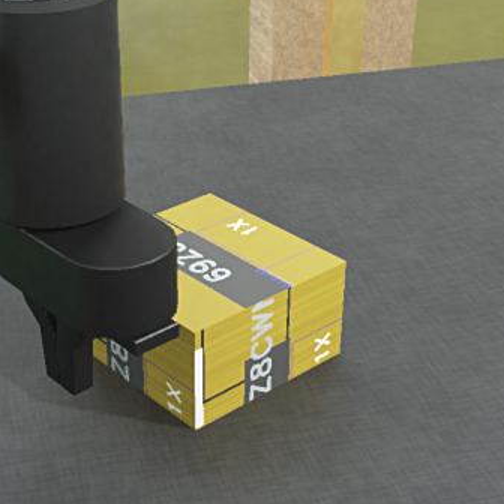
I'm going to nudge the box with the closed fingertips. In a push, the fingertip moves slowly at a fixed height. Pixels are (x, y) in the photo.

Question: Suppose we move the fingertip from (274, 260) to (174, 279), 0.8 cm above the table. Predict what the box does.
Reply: It slides, and turns counterclockwise by about 20° (seen from above).
